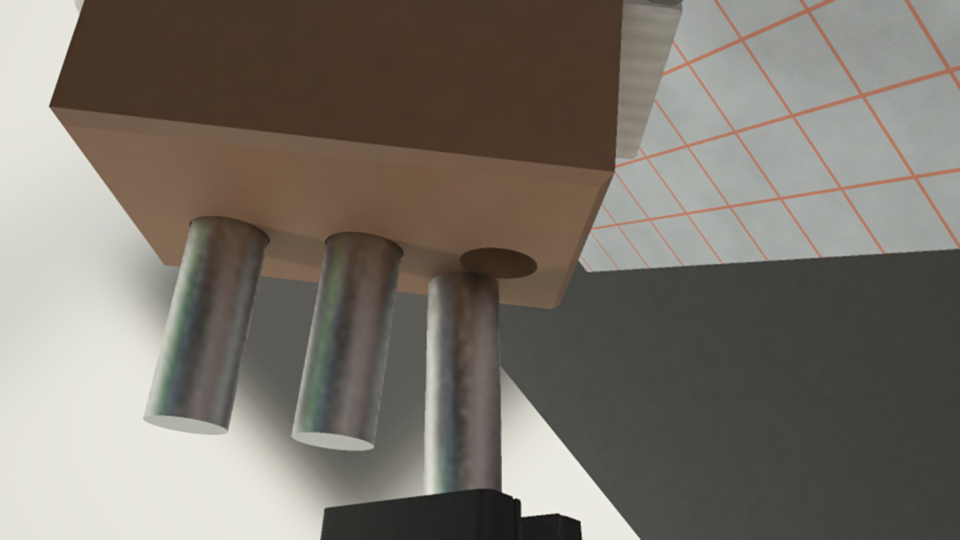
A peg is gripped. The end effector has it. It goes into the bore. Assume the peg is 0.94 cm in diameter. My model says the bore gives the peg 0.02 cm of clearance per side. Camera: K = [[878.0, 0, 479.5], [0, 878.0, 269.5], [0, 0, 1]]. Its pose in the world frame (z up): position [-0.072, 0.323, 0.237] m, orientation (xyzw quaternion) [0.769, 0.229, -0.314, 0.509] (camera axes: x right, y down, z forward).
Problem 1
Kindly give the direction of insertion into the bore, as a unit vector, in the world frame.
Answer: [-0.64, 0.00, -0.77]
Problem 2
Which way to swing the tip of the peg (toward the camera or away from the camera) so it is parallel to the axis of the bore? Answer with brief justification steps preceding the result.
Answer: Tip at (463, 286)
20 mm back along its center line: (463, 434)
If it were straight, that would be at (446, 436)
The difference has a component of 2.1 px toward the camera
At about 1.63 px/mm, that's 2.1 / 1.63 = 1.3 mm
Its back end leans asin(1.3 / 20) = 4° that way, so its tip points away from the camera
Answer: Toward
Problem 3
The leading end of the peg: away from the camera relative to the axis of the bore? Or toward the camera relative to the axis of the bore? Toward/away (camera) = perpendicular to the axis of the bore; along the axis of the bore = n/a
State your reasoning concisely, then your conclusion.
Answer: Tip at (463, 286), bore at (498, 263)
Gap along the axis ≈ 0.7 mm
Pushed straight in, it lands at (464, 281)
Its miss has a component of 21.4 px away from the camera
Scale that way ≈ 2.9 px/mm
Offset = 21.4 / 2.9 = 7.4 mm
Answer: Away
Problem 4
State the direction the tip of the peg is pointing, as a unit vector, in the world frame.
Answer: [-0.71, -0.06, -0.70]
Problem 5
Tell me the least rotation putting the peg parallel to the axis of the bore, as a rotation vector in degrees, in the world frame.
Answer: [3, -6, -2]
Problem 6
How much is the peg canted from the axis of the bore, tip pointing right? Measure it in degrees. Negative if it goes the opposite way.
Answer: -6
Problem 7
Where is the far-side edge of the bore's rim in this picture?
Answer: (496, 278)
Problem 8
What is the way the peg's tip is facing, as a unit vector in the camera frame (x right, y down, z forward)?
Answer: [0.00, -0.90, 0.43]
